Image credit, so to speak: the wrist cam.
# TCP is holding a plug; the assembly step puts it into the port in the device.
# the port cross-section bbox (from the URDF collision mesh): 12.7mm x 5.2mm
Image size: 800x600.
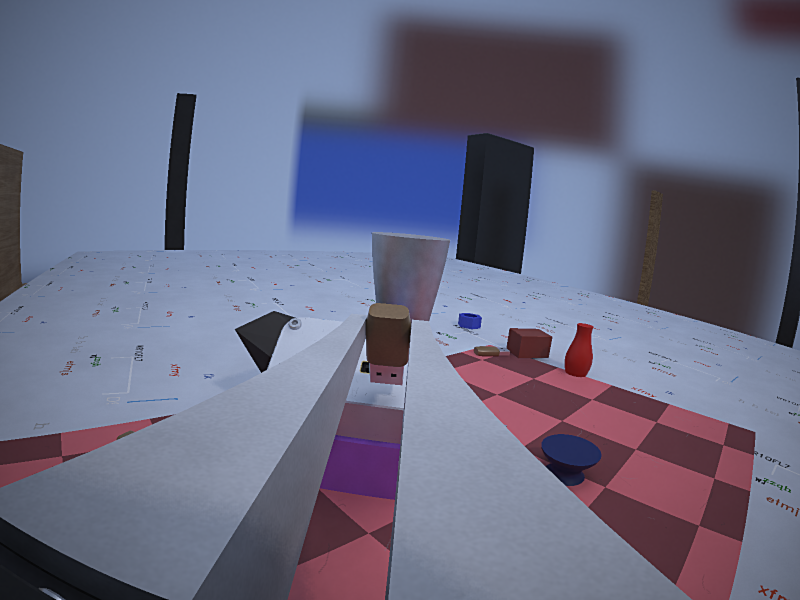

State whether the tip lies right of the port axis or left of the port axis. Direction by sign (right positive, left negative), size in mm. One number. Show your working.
Tip at (386, 379), port at (377, 368)
Gap along the axis ≈ 7.4 mm
Pushed straight in, it lands at (386, 389)
Its miss has a component of 9.1 px right
Scale that way ≈ 2.58 px/mm
Offset = 9.1 / 2.58 = 3.5 mm
So: 3.5
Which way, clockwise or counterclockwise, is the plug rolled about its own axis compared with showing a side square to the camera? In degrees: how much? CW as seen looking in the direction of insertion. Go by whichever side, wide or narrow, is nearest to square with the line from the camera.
Clockwise, 5 deg
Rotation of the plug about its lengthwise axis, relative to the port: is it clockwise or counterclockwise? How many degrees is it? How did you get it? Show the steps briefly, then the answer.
Across its tip, its midline runs from (370, 377) to (403, 380)
Matched to the port, that would run from (370, 377) to (403, 381)
So it's rolled about 2° counterclockwise
So: Counterclockwise, 2 deg
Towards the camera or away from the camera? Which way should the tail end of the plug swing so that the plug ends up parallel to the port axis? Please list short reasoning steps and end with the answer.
If it were straight, the plug would be seen about 32° from end-on
It's seen about 37° from end-on
Its tail end leans 37 - 32 = 5° away from the camera, so its tip points towards the camera
So: Towards
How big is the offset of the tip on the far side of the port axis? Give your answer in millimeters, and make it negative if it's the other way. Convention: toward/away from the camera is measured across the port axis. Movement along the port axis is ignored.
-9.8
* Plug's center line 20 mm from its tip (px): (387, 342)
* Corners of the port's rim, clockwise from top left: (362, 361), (394, 365), (392, 376), (360, 371)
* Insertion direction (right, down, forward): [-0.02, 0.67, 0.74]
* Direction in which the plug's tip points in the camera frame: [-0.04, 0.74, 0.67]
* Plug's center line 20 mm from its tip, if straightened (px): (386, 347)
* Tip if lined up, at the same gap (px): (376, 357)
